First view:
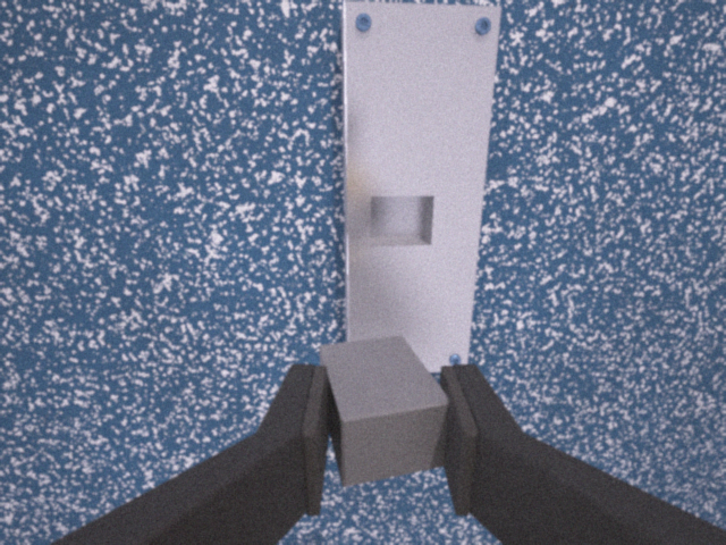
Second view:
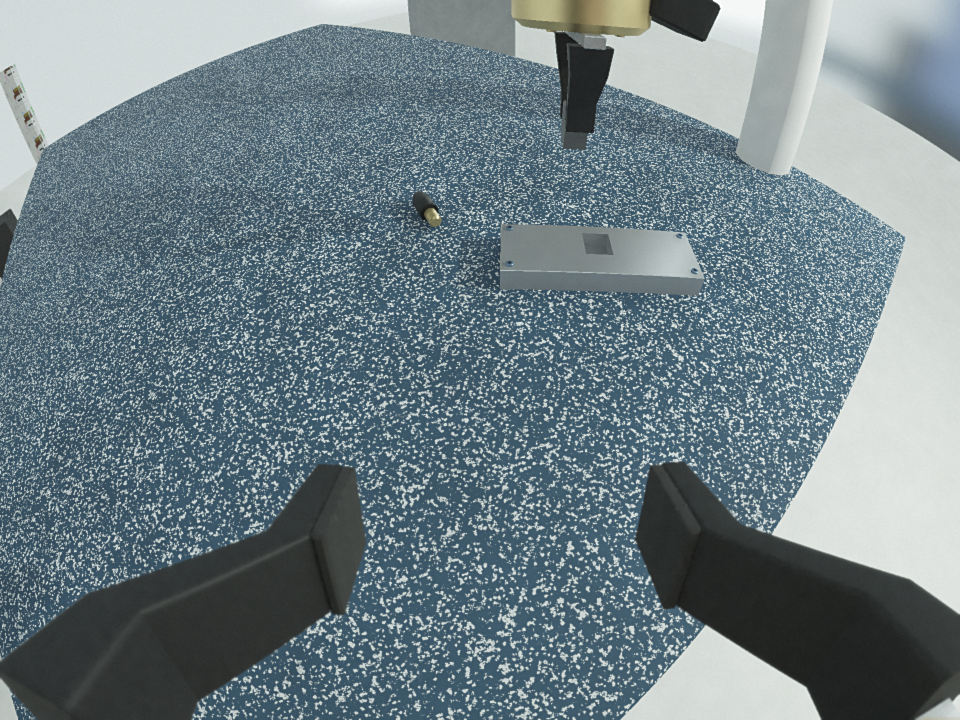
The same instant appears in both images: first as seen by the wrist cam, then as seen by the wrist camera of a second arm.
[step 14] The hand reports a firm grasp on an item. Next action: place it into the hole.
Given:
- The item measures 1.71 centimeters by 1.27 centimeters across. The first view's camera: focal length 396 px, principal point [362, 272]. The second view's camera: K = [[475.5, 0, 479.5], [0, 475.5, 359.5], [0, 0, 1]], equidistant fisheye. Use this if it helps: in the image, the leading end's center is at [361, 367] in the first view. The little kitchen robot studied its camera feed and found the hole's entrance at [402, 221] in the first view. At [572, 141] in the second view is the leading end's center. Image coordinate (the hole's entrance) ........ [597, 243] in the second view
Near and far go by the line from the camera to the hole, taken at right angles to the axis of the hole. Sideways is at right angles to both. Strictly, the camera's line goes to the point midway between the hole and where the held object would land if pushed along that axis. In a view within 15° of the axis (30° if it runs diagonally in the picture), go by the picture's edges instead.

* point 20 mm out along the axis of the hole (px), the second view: [601, 216]
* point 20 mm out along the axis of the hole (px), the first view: [415, 234]
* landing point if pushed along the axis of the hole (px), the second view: [564, 224]
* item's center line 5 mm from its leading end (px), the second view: [573, 134]
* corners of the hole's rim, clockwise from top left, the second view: [581, 233], [608, 234], [613, 255], [586, 253]
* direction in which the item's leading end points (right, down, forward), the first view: [-0.24, -0.30, 0.92]
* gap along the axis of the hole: 59 mm

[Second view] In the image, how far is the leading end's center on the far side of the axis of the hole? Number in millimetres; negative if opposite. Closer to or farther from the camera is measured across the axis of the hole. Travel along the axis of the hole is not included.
16
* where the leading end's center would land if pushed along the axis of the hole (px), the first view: [343, 275]

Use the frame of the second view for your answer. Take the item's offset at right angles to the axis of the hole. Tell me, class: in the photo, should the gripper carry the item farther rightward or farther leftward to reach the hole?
It should carry it farther rightward.

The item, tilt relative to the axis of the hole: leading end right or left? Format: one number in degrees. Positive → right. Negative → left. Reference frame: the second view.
-2

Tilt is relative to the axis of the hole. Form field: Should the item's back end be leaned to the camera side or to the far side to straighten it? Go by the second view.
The back end should be leaned 8° to the far side.

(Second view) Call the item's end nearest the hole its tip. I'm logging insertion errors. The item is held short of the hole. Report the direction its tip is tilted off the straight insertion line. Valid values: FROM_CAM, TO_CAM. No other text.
FROM_CAM
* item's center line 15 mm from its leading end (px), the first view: [382, 412]
